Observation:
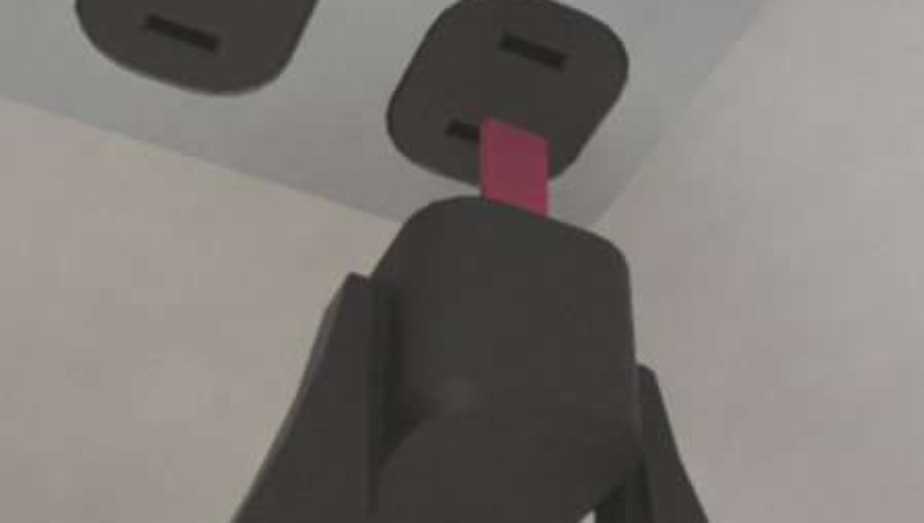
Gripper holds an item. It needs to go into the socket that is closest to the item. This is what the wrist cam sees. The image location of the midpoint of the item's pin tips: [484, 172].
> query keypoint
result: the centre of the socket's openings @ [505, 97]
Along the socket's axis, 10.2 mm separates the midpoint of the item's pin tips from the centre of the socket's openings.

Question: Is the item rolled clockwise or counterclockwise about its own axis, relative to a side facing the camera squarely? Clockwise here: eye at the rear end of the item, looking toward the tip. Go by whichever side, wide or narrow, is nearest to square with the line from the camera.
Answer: Clockwise
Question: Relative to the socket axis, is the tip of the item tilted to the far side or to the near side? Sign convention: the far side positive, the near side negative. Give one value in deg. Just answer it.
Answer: 0
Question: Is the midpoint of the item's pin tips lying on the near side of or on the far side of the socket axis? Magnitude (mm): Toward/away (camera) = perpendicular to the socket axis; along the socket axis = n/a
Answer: Far side, 0.5 mm
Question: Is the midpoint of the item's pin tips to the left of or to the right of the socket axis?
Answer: Left
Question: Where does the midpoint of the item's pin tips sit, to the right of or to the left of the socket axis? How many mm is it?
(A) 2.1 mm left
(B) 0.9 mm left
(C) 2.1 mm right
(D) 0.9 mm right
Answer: A
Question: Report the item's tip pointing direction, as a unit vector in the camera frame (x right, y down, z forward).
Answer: [-0.01, -0.78, 0.62]
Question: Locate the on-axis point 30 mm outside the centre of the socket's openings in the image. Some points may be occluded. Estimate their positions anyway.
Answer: [505, 326]
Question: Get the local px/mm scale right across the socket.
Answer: 9.8
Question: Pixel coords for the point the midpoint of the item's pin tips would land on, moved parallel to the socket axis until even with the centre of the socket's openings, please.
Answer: [484, 101]
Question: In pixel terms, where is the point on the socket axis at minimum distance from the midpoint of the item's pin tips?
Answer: [505, 168]
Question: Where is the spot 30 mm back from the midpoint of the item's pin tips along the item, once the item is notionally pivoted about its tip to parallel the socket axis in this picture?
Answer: [481, 423]
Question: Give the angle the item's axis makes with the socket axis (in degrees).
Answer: 0°
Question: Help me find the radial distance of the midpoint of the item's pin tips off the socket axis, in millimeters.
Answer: 2.2 mm
